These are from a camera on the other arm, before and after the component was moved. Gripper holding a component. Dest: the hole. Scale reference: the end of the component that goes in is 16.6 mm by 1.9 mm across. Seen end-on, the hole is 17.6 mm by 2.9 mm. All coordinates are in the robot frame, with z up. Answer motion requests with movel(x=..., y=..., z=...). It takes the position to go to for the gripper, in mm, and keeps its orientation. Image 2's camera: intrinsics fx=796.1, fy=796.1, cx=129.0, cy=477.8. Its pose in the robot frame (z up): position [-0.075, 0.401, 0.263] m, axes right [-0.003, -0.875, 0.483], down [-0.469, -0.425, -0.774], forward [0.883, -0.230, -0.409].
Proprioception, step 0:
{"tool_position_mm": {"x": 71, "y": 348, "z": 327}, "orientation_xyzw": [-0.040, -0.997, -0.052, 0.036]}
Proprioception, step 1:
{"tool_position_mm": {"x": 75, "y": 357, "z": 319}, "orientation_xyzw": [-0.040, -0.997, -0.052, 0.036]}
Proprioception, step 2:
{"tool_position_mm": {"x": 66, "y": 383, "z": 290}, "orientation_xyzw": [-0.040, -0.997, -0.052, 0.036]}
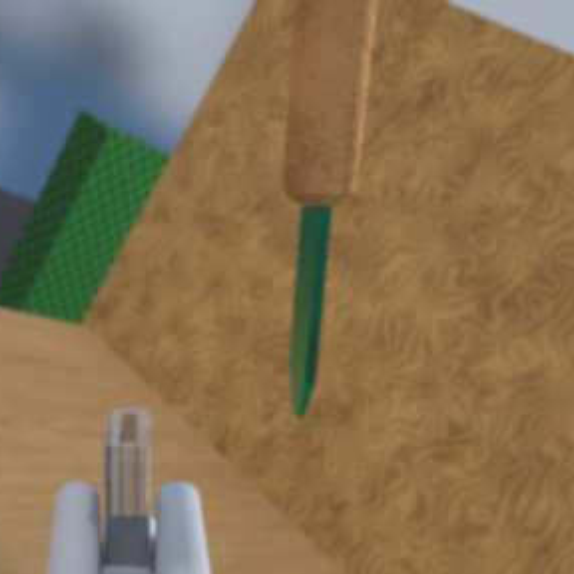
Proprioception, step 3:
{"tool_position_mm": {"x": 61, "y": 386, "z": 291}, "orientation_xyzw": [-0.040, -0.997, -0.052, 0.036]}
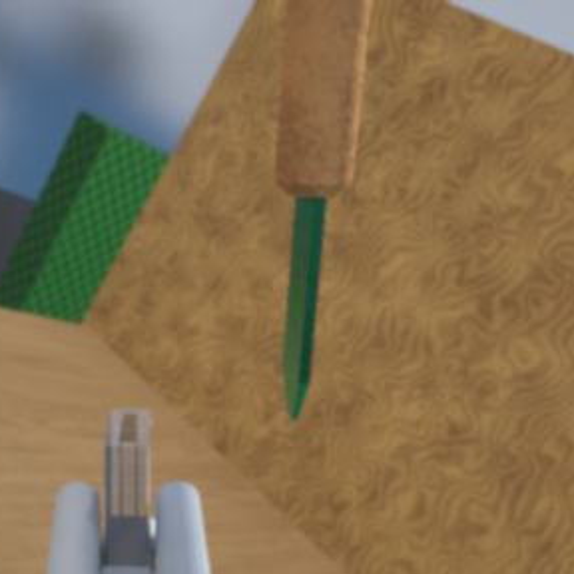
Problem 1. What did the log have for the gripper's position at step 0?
{"x": 71, "y": 348, "z": 327}
